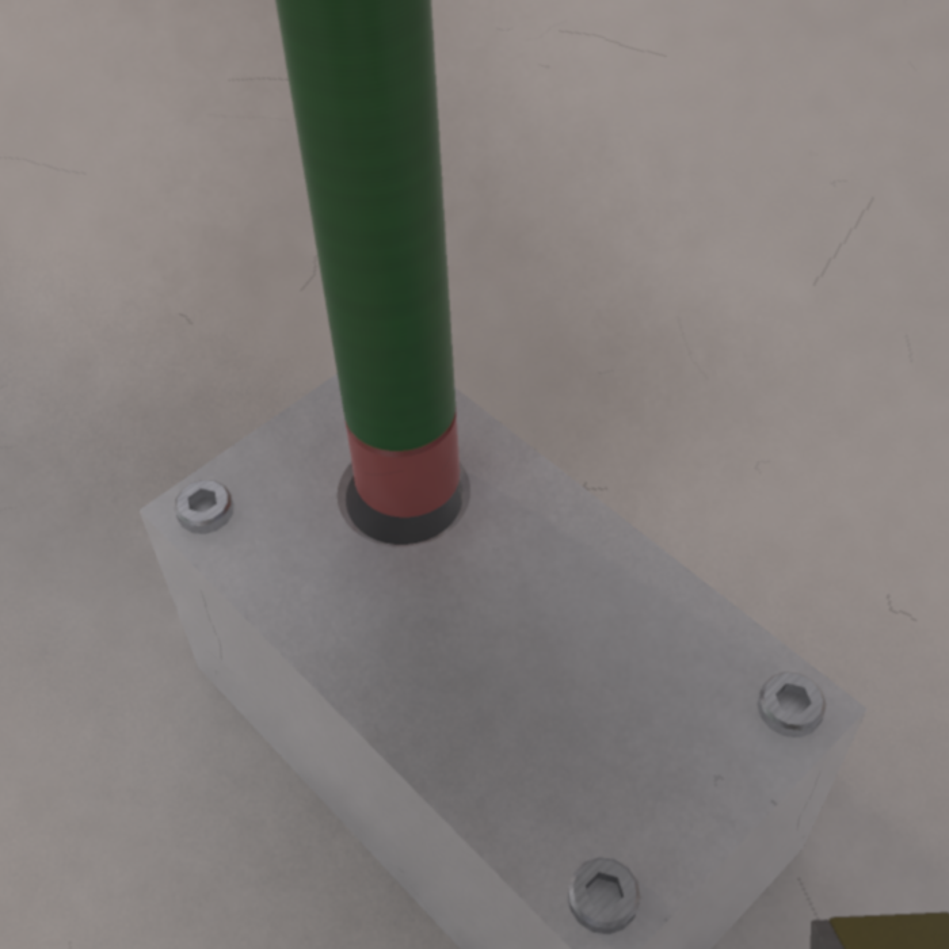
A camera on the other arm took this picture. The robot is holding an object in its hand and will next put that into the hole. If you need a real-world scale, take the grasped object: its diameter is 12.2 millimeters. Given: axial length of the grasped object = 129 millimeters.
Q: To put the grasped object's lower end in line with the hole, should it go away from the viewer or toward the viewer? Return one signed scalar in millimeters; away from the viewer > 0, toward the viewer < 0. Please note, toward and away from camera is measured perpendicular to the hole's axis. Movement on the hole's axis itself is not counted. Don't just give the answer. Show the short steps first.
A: Lower end at [407, 479], hole at [403, 491]
Gap along the axis ≈ 1.5 mm
Pushed straight in, it lands at [408, 486]
Its miss has a component of 4.4 px away from the viewer
Scale that way ≈ 6.88 px/mm
Offset = 4.4 / 6.88 = 0.6 mm
So: -0.6

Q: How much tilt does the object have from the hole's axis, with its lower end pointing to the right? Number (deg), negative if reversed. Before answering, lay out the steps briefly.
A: Lower end at [407, 479]
50 mm back along its center line: [368, 128]
If it were straight, that would be at [373, 128]
The difference has a component of 4.7 px to the left
At about 11.67 px/mm, that's 4.7 / 11.67 = 0.4 mm
Its top leans asin(0.4 / 50) = 0° that way
So: 0

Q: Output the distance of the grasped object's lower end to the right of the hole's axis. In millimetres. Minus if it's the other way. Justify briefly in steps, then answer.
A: Lower end at [407, 479], hole at [403, 491]
Gap along the axis ≈ 1.5 mm
Pushed straight in, it lands at [408, 486]
Its miss has a component of 5.3 px to the right
Scale that way ≈ 8.59 px/mm
Offset = 5.3 / 8.59 = 0.6 mm
So: 0.6
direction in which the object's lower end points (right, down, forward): [0.04, 0.62, 0.78]
